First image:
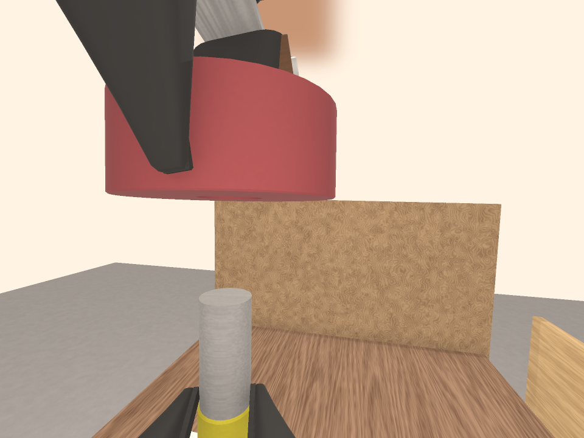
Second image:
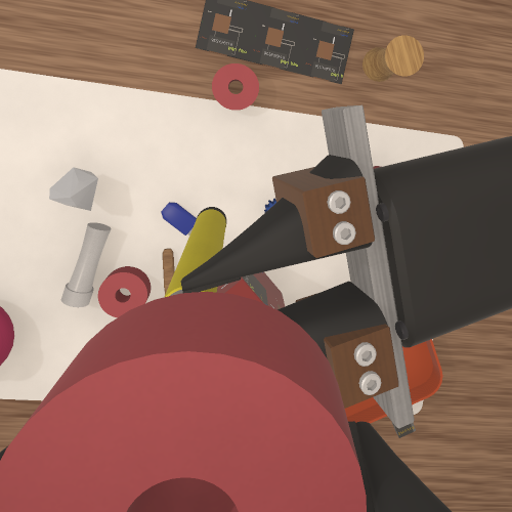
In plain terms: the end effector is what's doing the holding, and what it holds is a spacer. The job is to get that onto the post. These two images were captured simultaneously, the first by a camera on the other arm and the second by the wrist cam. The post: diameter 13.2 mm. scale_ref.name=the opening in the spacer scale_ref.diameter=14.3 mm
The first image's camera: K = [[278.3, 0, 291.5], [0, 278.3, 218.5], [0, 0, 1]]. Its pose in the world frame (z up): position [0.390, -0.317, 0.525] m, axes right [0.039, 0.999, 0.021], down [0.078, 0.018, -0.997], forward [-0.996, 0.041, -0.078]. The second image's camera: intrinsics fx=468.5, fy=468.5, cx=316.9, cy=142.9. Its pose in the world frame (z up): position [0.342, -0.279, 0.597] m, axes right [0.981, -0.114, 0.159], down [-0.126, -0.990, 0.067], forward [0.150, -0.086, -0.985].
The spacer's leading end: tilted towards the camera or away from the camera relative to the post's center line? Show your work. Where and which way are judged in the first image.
Leading end at [230, 197]
10 mm back along its center line: [230, 151]
If it were straight, that would be at [230, 151]
The difference has a component of 0.4 px away from the camera
At about 0.72 px/mm, that's 0.4 / 0.72 = 0.6 mm
Its tail end leans asin(0.6 / 10) = 3° that way, so its leading end points towards the camera
Final answer: towards
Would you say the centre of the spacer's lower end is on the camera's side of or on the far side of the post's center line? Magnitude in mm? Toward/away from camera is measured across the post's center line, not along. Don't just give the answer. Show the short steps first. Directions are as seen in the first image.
The first image: leading end at [230, 197], post at [225, 296]
The second image: leading end at [201, 430], post at [171, 370]
Let g be the gap along the axis, d the offset away from the first image's camera, and s the offset to the right in the first image
s ≈ 1.0 mm
In the first image it looks 20.7 mm out along the axis: 0.94 g + 0.34 d = 20.7
In the second image it looks 7.0 mm across the axis (right is positive): -0.84 d - 0.54 s = 7.0
Solving: g = 25.3 mm, d = -9.0 mm
Final answer: camera's side, 9.0 mm
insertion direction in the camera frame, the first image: [-0.02, 1.00, 0.08]
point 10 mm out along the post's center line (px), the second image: [163, 399]
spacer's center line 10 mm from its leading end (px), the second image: [191, 480]
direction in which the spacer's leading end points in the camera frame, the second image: [-0.11, -0.08, 0.99]
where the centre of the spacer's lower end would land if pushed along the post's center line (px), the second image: [211, 350]
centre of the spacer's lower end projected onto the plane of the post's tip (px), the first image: [230, 309]
